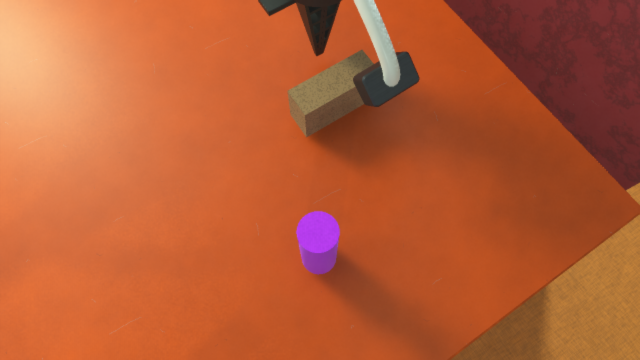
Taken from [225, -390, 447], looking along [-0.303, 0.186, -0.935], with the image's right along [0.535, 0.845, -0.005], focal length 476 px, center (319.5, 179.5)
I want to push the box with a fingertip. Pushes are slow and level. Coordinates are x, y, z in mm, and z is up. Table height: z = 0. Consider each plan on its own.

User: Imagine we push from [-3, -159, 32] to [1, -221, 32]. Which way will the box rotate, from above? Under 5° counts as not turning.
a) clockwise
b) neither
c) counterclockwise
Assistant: c

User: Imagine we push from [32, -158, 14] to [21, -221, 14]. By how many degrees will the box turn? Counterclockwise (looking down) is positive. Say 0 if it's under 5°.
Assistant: 0

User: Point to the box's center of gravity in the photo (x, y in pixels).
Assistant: [333, 94]

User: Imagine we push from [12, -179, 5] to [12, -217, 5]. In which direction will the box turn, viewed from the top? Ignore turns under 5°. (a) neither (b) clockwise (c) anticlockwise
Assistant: a

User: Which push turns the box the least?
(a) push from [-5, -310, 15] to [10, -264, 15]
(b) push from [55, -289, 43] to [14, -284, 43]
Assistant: (a)

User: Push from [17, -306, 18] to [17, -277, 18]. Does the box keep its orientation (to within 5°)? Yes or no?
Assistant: Yes
